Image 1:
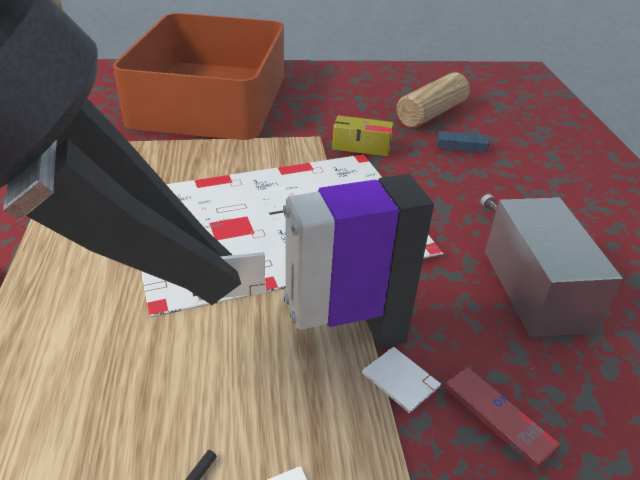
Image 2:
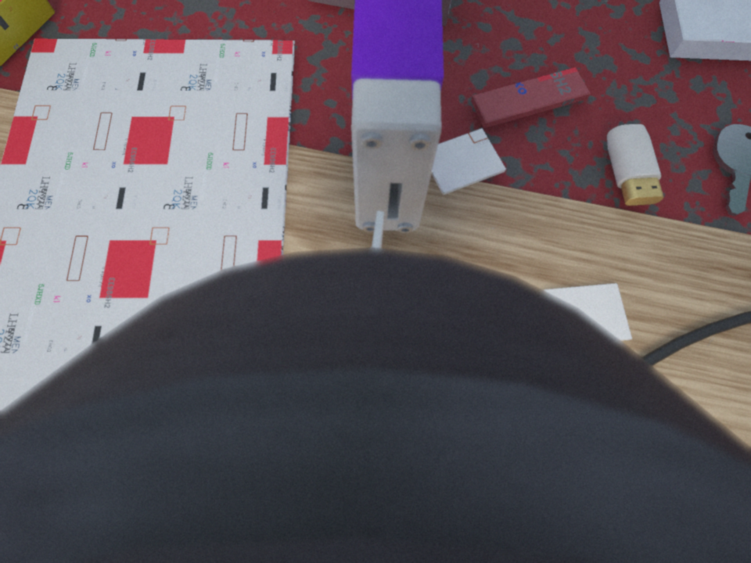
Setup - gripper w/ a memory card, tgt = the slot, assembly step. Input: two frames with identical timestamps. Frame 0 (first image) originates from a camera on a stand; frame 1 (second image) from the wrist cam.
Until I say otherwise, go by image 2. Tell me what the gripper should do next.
Tilt the memory card's rear end 6° to the right, pivoting on its leading end. Move the memory card 4.8 mm to the right and 5.2 mm further from the camera. Then push it straight in.
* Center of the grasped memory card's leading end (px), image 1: (264,273)
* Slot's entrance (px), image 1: (292,283)
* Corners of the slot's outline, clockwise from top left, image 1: (291,259), (293,265), (293,305), (291,299)
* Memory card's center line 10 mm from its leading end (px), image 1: (243,275)
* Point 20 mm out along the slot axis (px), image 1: (251,290)
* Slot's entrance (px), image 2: (394,202)
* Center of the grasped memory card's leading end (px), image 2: (379,228)
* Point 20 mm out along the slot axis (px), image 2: (393,256)
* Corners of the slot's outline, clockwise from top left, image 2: (390,183), (402,183), (397,219), (387,219)
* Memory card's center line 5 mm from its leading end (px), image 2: (377,242)
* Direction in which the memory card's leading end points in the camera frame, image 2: [0.13, -0.93, 0.33]
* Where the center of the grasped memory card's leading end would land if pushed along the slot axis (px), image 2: (380,195)
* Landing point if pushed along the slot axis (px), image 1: (289,268)
